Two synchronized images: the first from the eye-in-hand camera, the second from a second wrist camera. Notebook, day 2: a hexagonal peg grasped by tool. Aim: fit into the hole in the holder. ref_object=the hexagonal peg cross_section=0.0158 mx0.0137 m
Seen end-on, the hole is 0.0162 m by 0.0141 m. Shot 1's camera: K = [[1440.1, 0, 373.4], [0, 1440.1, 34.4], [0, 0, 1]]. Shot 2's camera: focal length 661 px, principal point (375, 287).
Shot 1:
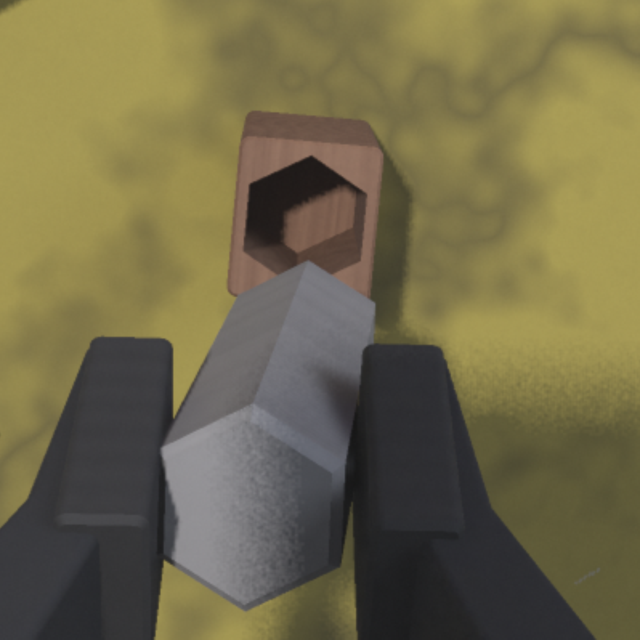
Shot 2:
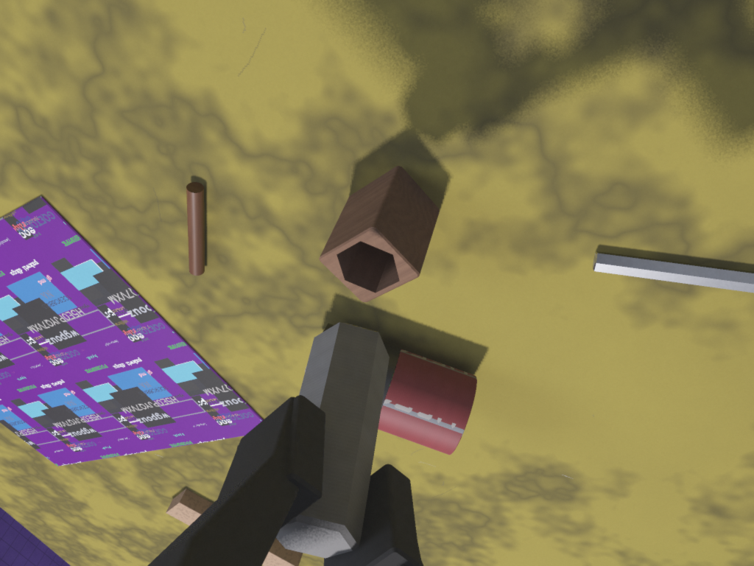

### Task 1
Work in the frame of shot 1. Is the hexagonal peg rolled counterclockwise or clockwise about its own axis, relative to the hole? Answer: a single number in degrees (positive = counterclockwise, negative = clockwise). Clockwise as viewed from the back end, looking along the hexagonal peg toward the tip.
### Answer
3
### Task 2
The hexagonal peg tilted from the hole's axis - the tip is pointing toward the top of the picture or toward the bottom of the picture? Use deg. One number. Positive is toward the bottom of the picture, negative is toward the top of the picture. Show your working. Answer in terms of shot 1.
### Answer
Tip at (305, 335)
30 mm back along its center line: (266, 454)
If it were straight, that would be at (311, 439)
The difference has a component of 15.2 px toward the bottom of the picture
At about 12.34 px/mm, that's 15.2 / 12.34 = 1.2 mm
Its back end leans asin(1.2 / 30) = 2° that way, so its tip points toward the top of the picture
Answer: -2
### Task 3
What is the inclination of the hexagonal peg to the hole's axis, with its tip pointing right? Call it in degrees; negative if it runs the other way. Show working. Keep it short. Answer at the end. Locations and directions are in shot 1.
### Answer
Tip at (305, 335)
30 mm back along its center line: (266, 454)
If it were straight, that would be at (311, 439)
The difference has a component of 44.7 px left
At about 12.64 px/mm, that's 44.7 / 12.64 = 3.5 mm
Its back end leans asin(3.5 / 30) = 7° that way, so its tip points right
Answer: 7
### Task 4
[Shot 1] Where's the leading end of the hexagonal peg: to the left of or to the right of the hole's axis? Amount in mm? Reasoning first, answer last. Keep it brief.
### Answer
Tip at (305, 335), hole at (305, 222)
Gap along the axis ≈ 27.4 mm
Pushed straight in, it lands at (302, 271)
Its miss has a component of 2.8 px left
Scale that way ≈ 8.43 px/mm
Offset = 2.8 / 8.43 = 0.3 mm
Answer: left, 0.3 mm
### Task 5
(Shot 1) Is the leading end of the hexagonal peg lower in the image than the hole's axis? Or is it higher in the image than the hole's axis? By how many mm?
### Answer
lower, 5.9 mm
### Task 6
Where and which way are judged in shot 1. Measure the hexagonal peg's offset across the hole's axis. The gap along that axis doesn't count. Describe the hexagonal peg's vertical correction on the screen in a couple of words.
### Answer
Move it up
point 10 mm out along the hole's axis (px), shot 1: (306, 240)
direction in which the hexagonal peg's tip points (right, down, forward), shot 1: [0.06, -0.11, 0.99]
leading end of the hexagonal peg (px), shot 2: (352, 344)
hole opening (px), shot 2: (368, 267)
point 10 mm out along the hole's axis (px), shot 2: (356, 296)
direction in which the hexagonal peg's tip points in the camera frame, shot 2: [0.14, -0.72, 0.68]
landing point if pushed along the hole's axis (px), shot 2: (385, 257)
